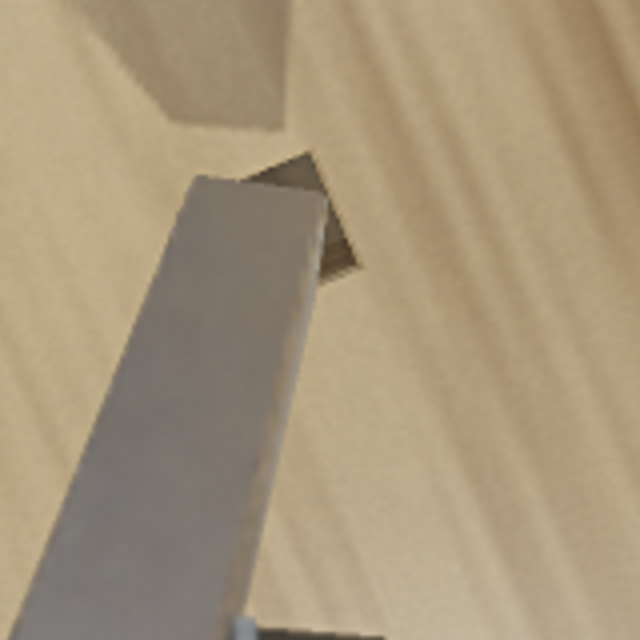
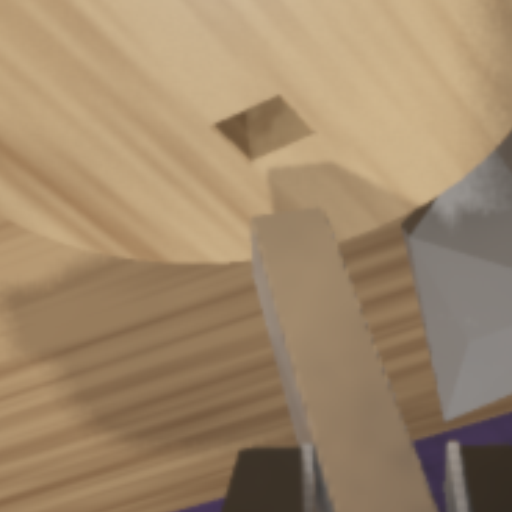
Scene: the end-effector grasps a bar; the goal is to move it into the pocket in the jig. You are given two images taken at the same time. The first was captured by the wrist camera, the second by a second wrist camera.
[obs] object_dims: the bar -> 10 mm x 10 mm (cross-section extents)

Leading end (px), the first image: (253, 242)
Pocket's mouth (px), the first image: (276, 232)
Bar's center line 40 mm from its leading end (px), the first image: (140, 612)
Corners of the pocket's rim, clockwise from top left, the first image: (194, 199), (309, 151), (358, 265), (243, 311)
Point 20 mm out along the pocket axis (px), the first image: (269, 268)
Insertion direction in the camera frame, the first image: [0.09, -0.12, 0.99]
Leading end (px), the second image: (288, 243)
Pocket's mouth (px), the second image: (264, 131)
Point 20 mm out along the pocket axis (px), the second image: (280, 251)
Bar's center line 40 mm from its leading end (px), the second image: (355, 453)
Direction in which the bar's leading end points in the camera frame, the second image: [-0.16, -0.44, 0.89]
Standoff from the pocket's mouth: 0.0180 m
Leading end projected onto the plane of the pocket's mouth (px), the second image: (274, 137)
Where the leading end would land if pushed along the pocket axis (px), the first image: (262, 213)

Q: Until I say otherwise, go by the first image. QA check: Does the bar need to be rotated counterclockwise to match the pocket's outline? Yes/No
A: Yes

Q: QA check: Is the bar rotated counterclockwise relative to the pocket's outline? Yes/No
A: No

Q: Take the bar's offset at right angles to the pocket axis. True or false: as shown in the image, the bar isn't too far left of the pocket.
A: False

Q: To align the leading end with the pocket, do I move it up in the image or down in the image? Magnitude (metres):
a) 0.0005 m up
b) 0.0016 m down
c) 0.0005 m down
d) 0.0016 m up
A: b

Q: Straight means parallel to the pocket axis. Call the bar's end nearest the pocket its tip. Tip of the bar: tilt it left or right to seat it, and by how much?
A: Left by 6.3°

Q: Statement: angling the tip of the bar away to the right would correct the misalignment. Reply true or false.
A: false

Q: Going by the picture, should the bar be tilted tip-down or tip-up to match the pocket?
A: tip-down
